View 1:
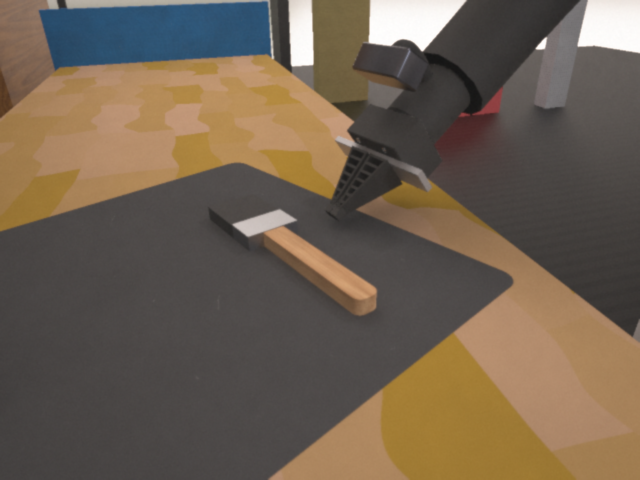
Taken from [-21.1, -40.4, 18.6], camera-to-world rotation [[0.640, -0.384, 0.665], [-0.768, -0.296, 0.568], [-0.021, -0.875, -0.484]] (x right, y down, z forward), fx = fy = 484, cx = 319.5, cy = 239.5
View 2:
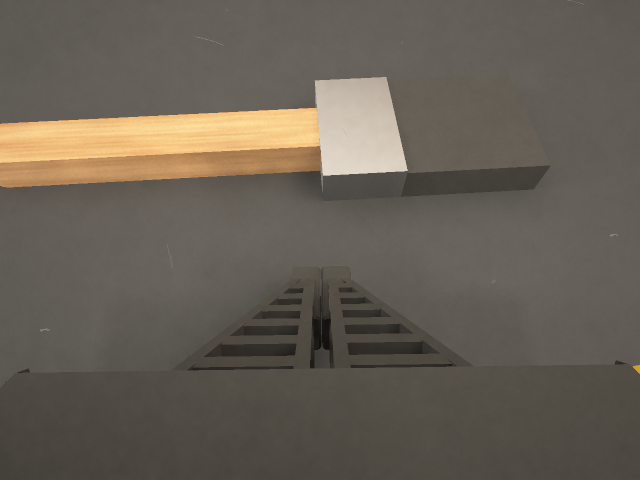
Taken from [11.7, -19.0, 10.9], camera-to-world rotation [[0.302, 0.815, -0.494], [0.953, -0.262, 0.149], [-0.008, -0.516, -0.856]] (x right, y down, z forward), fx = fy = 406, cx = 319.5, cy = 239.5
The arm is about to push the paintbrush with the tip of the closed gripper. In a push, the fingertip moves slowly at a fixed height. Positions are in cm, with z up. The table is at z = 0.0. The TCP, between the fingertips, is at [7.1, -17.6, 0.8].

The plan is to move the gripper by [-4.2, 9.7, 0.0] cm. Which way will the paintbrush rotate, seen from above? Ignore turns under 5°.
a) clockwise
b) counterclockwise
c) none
b
